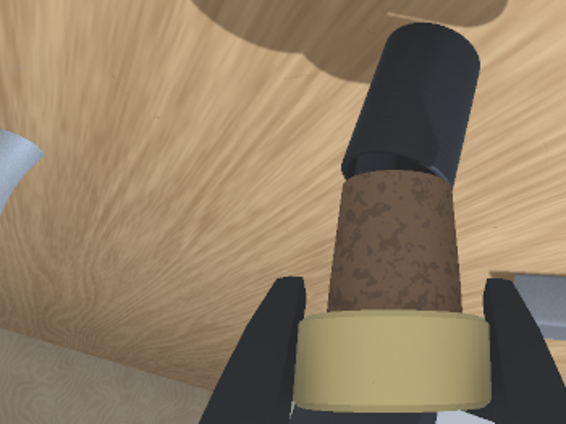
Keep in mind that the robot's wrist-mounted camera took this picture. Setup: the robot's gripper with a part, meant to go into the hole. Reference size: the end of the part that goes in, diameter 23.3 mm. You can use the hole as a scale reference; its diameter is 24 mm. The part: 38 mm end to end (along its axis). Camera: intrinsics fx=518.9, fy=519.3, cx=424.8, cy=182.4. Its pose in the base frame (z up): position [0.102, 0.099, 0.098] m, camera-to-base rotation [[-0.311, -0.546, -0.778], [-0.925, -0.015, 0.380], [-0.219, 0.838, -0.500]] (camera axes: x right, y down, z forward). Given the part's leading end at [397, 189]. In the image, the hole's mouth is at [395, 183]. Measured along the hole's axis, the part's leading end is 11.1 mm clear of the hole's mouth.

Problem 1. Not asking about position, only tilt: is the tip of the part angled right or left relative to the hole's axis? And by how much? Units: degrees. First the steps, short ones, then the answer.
Tip at [397, 189]
30 mm back along its center line: [394, 355]
If it were straight, that would be at [351, 346]
The difference has a component of 44.6 px right
At about 6.01 px/mm, that's 44.6 / 6.01 = 7.4 mm
Its tail end leans asin(7.4 / 30) = 14° that way, so its tip points left
Final answer: Left, 14 degrees

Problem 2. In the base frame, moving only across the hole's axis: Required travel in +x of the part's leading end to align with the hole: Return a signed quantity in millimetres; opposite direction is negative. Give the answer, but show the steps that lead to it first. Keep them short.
Move right ≈ -0.7 mm, along [-0.49, -0.87, 0.00]
Move away from the camera ≈ 18.0 mm, along [-0.87, 0.49, 0.00]
x: -0.7 × -0.49 + 18.0 × -0.87 = -15.3 mm
Final answer: -15.3

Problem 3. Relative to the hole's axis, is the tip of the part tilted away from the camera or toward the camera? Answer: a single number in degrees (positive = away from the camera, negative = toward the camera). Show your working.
If it were straight, the part would be seen about 62° from end-on
It's seen about 71° from end-on
Its tail end leans 71 - 62 = 9° away from the camera, so its tip points toward the camera
Final answer: -9

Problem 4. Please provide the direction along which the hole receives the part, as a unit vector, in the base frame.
[0.00, 0.00, -1.00]

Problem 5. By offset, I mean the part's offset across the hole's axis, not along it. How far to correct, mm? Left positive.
0.7 mm

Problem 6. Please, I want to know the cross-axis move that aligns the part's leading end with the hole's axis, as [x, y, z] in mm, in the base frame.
[-15.4, 9.5, 0.0]

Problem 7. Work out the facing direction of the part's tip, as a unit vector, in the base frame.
[0.25, 0.14, -0.96]

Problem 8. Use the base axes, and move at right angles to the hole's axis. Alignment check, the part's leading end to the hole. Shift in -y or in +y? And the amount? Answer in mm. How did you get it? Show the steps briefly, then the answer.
Move right ≈ -0.7 mm, along [-0.49, -0.87, 0.00]
Move away from the camera ≈ 18.0 mm, along [-0.87, 0.49, 0.00]
y: -0.7 × -0.87 + 18.0 × 0.49 = 9.4 mm
Final answer: +y, 9.4 mm

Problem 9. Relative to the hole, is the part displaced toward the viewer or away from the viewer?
Toward the viewer
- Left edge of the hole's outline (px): [345, 169]
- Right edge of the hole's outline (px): [445, 198]
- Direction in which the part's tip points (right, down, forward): [0.00, -0.94, 0.33]
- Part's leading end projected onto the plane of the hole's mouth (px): [411, 142]
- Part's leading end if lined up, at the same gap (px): [383, 226]
